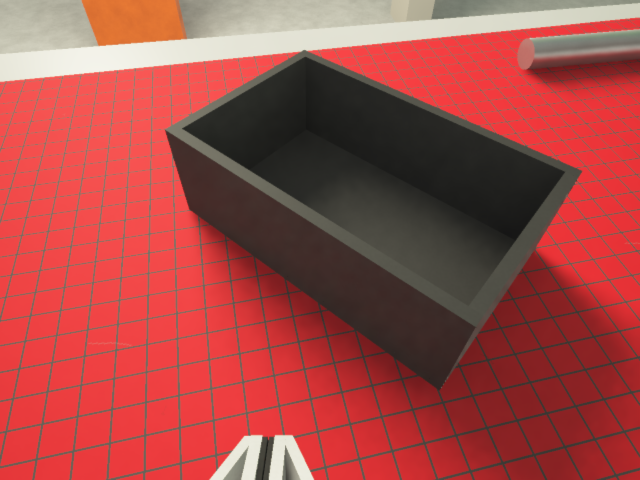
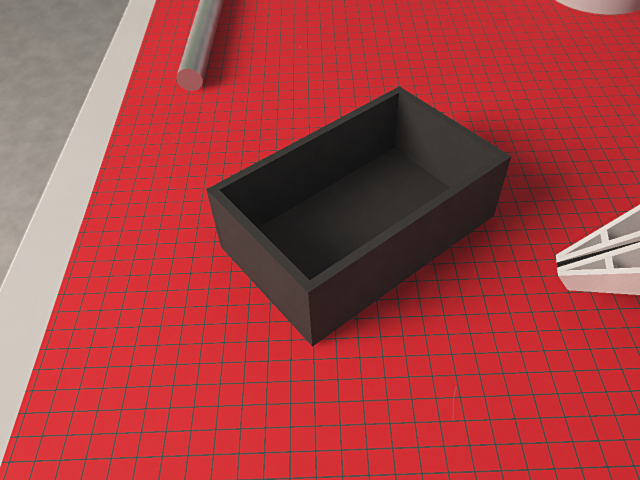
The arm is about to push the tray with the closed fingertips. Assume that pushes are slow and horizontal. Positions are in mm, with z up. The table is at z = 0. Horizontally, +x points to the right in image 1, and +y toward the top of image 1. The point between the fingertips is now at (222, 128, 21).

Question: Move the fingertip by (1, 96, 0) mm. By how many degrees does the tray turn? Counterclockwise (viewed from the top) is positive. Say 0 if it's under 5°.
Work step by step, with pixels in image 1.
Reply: The push goes from (269, 455) to (290, 173).
In image 1, it goes mostly up.
The center of mass is at (359, 202). Projected to the push's height, it's at (361, 190).
The push's line passes left of the center of mass.
Pushing up, left of the center of mass, turns it clockwise.
Answer: -25

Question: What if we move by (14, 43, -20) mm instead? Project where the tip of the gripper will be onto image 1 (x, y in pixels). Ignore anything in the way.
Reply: (327, 329)

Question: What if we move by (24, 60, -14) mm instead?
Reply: (354, 277)

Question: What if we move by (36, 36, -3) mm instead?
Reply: (405, 323)

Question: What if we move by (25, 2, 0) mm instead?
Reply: (375, 448)
